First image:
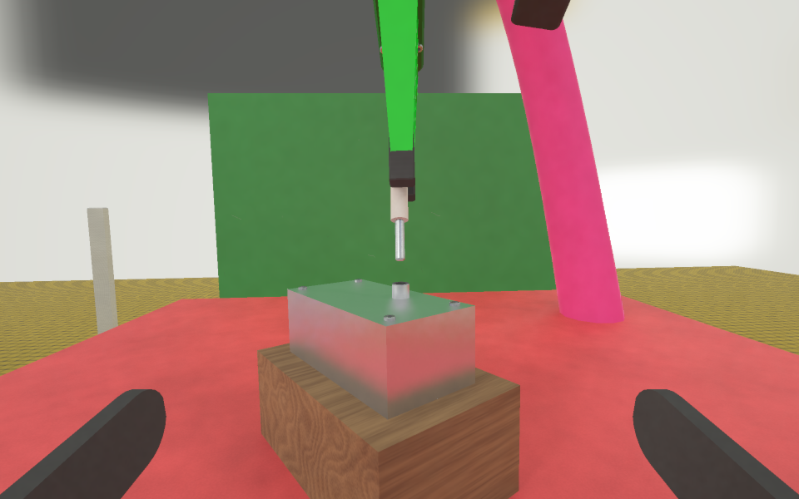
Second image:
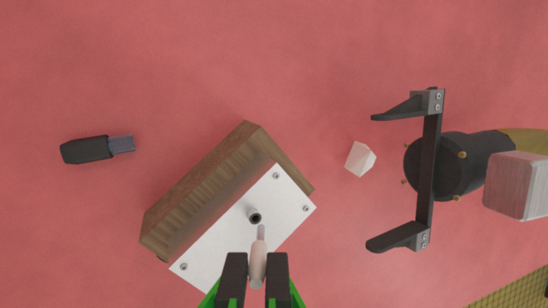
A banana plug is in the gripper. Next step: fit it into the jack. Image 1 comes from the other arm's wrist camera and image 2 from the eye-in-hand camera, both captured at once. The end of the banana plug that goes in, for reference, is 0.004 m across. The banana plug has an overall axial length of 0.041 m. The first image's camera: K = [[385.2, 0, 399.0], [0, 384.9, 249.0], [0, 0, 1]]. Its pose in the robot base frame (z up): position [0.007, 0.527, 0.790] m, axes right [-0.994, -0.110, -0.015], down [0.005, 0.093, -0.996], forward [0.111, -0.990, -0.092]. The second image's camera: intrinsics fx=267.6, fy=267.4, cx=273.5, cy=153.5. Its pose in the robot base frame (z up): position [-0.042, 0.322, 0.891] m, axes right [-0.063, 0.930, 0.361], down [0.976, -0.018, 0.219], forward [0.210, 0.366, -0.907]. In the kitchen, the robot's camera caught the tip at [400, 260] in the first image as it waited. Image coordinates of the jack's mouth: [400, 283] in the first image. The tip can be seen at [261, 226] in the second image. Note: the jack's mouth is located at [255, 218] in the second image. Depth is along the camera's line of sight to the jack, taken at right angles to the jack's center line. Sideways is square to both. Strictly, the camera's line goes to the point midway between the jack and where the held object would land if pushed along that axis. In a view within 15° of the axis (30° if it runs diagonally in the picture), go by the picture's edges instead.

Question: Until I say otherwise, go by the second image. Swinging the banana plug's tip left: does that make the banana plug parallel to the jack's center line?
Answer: Yes

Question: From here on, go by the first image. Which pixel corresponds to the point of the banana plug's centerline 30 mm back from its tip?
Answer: [399, 194]

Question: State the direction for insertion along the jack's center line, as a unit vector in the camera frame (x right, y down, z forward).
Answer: [0.01, 1.00, 0.09]

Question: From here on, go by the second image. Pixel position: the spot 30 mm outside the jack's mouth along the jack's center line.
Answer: [275, 247]

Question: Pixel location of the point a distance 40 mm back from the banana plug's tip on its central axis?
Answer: [256, 281]

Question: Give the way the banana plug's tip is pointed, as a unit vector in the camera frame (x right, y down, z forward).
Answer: [0.00, -0.25, 0.97]

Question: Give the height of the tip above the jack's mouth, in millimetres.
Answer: 9.7 mm

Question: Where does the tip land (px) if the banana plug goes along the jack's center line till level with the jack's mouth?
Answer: [255, 218]

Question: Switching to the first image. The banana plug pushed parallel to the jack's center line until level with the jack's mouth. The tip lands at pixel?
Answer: [400, 283]
